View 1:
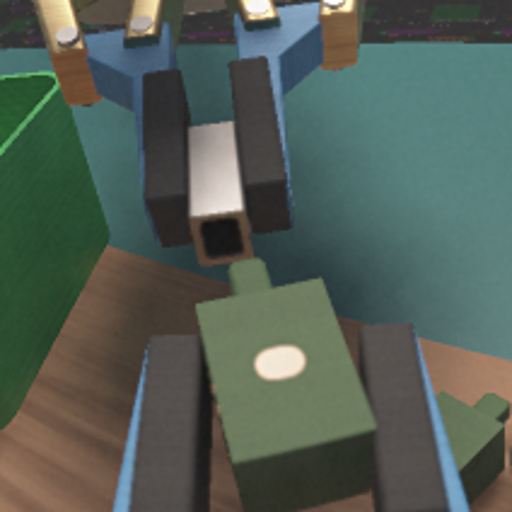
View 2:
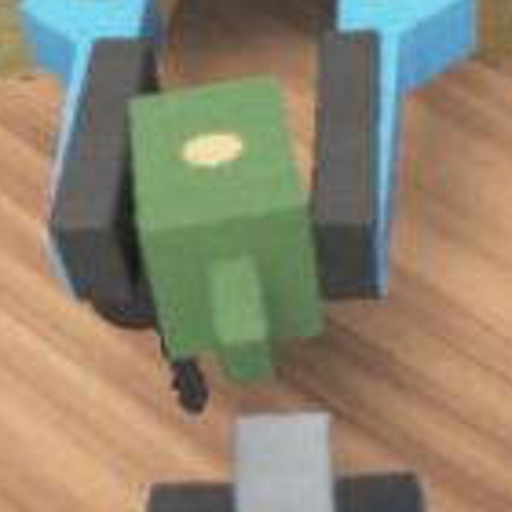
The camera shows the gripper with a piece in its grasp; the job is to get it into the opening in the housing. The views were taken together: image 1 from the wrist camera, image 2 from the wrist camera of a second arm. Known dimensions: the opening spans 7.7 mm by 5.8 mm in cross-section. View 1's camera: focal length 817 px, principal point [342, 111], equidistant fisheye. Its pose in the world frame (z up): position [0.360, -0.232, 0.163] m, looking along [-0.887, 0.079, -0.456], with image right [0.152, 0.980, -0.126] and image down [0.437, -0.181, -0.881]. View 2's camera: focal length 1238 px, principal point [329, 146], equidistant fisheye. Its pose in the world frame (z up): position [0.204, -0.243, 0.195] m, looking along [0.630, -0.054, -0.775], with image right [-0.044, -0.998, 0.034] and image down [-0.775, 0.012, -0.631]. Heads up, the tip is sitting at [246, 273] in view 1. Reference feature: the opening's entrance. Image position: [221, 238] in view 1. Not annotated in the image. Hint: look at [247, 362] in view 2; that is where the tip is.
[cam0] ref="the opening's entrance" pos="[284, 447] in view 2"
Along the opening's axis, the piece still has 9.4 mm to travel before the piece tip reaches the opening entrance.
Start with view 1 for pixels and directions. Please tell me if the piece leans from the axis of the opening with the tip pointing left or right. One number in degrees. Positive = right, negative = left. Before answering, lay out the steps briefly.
Tip at [246, 273]
30 mm back along its center line: [298, 449]
If it were straight, that would be at [267, 443]
The difference has a component of 30.5 px right
At about 8.02 px/mm, that's 30.5 / 8.02 = 3.8 mm
Its tail end leans asin(3.8 / 30) = 7° that way, so its tip points left
So: -7
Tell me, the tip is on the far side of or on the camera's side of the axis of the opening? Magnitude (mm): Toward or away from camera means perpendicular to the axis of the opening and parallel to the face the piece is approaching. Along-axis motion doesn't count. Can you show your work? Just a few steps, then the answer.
View 1: tip at [246, 273], opening at [221, 238]
View 2: tip at [247, 362], opening at [284, 447]
Let g be the gap along the axis, d the offset away from view 1's camera, and s the offset to the right in view 1
s ≈ 3.2 mm
In view 1 it looks 5.5 mm out along the axis: 0.68 g + 0.74 d - 0.01 s = 5.5
In view 2 it looks 8.4 mm out along the axis: 0.84 g - 0.54 d - 0.06 s = 8.4
Solving: g = 9.5 mm, d = -1.2 mm
So: Camera's side, 1.2 mm
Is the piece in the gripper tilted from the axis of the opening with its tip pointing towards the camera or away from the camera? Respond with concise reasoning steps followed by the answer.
Tip at [246, 273]
30 mm back along its center line: [298, 449]
If it were straight, that would be at [267, 443]
The difference has a component of 11.7 px away from the camera
At about 4.26 px/mm, that's 11.7 / 4.26 = 2.7 mm
Its tail end leans asin(2.7 / 30) = 5° that way, so its tip points towards the camera
So: Towards
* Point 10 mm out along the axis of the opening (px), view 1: [225, 283]
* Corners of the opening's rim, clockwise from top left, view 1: [199, 223], [236, 217], [243, 253], [207, 258]
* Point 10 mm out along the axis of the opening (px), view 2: [281, 362]
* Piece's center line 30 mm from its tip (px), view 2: [217, 174]
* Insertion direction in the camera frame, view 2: [0.05, 0.68, -0.73]
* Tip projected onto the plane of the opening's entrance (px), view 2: [248, 443]
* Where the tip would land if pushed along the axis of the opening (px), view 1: [241, 231]
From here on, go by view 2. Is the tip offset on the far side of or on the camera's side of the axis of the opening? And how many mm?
Camera's side, 0.8 mm
